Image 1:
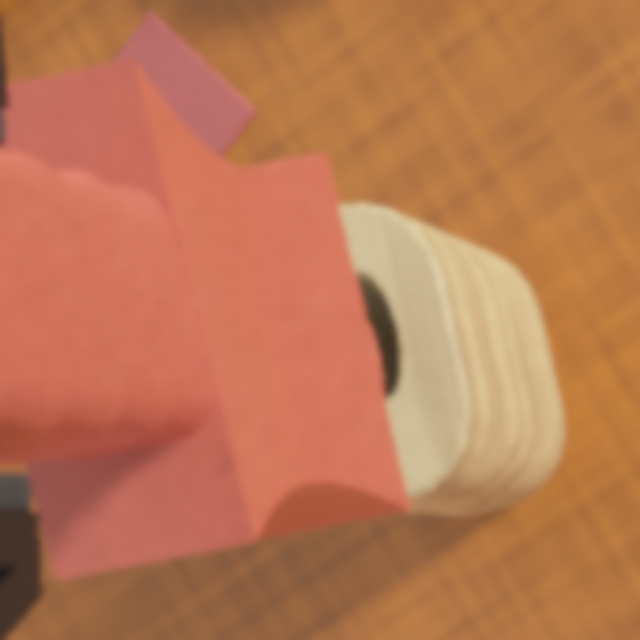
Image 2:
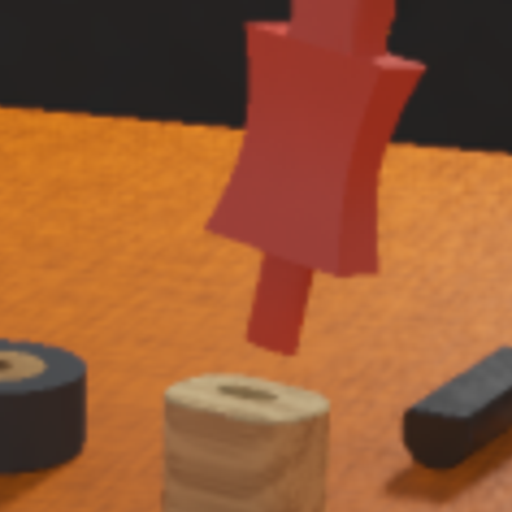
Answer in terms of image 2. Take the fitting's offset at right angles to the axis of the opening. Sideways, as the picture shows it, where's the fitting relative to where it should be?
Too far right
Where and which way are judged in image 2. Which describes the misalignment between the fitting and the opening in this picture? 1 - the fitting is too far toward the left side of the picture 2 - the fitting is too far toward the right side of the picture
2
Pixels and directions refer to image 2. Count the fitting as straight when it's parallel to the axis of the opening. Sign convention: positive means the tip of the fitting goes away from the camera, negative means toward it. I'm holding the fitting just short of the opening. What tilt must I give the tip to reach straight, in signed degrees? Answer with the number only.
3
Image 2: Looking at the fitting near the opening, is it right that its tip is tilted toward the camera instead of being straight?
Yes
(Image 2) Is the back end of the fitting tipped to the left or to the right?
right
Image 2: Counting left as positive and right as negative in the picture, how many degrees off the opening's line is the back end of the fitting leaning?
-10°
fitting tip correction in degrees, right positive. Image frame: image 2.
10
